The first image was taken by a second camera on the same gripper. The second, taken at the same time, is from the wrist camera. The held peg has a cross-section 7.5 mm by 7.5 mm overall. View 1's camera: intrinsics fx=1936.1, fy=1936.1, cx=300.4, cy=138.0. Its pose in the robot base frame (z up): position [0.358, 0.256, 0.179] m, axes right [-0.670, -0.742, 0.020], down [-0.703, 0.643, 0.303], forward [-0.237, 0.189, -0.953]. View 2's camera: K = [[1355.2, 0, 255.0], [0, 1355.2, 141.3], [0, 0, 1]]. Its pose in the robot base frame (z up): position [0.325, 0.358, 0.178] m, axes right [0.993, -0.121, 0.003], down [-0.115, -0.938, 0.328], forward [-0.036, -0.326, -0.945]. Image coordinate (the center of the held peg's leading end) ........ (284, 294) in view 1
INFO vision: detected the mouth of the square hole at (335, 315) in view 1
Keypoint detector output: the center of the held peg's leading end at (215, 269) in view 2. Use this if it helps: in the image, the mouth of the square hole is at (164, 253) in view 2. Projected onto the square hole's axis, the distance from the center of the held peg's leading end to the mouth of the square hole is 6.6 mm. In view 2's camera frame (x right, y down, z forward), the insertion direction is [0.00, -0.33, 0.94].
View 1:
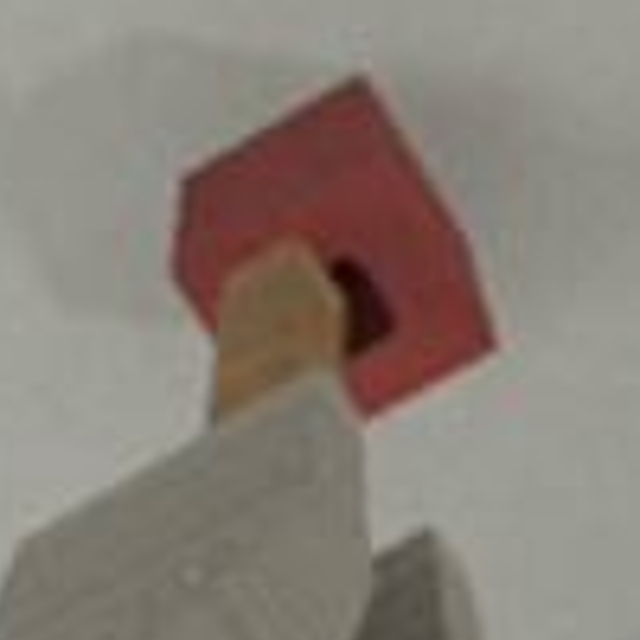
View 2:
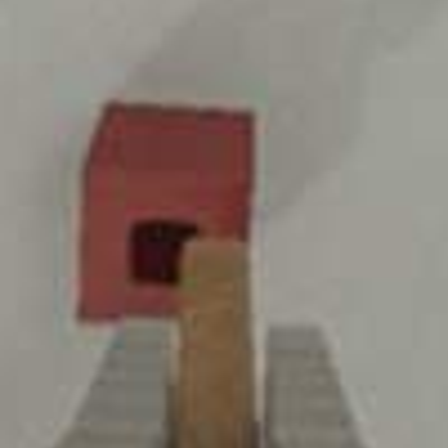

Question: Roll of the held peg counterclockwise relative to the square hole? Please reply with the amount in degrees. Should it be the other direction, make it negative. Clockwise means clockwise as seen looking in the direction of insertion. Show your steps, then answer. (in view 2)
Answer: Across its leading end, its midline runs from (182, 268) to (248, 270)
Matched to the square hole, that would run from (182, 267) to (248, 271)
So it's rolled about 1° counterclockwise
Final answer: 1
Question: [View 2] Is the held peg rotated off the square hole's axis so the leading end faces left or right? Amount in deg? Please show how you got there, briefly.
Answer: Leading end at (215, 269)
30 mm back along its center line: (214, 394)
If it were straight, that would be at (207, 404)
The difference has a component of 5.6 px right
At about 10.79 px/mm, that's 5.6 / 10.79 = 0.5 mm
Its rear end leans asin(0.5 / 30) = 1° that way, so its leading end points left
Final answer: 1° left
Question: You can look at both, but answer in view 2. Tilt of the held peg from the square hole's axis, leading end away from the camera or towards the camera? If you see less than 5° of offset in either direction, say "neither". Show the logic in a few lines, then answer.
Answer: Leading end at (215, 269)
30 mm back along its center line: (214, 394)
If it were straight, that would be at (207, 404)
The difference has a component of 10.3 px towards the camera
At about 9.53 px/mm, that's 10.3 / 9.53 = 1.1 mm
Its rear end leans asin(1.1 / 30) = 2° that way, so its leading end points away from the camera
Final answer: neither
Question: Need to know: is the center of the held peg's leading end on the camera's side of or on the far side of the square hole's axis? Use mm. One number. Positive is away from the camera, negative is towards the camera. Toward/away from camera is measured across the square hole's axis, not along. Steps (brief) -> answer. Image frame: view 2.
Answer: View 2: leading end at (215, 269), square hole at (164, 253)
View 1: leading end at (284, 294), square hole at (335, 315)
Let g be the gap along the axis, d the offset away from view 2's camera, and s the offset to the right in view 2
s ≈ 6.1 mm
In view 2 it looks 1.0 mm out along the axis: 0.41 g + 0.91 d - 0.04 s = 1.0
In view 1 it looks -2.0 mm out along the axis: 0.39 g - 0.37 d - 0.84 s = -2.0
Solving: g = 6.5 mm, d = -1.6 mm
Final answer: -1.6
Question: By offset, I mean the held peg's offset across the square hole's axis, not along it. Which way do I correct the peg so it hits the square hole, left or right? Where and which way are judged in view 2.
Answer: left
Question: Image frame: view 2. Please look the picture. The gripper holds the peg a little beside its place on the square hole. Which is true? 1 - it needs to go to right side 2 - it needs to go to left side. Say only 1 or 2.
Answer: 2
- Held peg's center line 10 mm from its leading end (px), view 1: (280, 345)
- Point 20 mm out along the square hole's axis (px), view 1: (345, 421)
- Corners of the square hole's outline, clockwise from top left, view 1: (265, 299), (353, 248), (405, 330), (318, 379)
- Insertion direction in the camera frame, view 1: [-0.02, -0.30, 0.95]
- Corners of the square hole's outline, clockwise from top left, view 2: (129, 217), (202, 222), (198, 288), (126, 283)
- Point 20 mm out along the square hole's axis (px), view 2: (152, 330)
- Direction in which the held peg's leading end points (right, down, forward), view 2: [-0.02, -0.30, 0.96]
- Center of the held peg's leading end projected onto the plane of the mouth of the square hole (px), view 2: (216, 246)
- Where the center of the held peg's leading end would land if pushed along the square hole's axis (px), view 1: (283, 264)
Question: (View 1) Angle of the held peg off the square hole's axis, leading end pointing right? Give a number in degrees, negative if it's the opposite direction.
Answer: 2
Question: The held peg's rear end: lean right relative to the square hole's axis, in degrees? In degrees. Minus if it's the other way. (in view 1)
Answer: -2
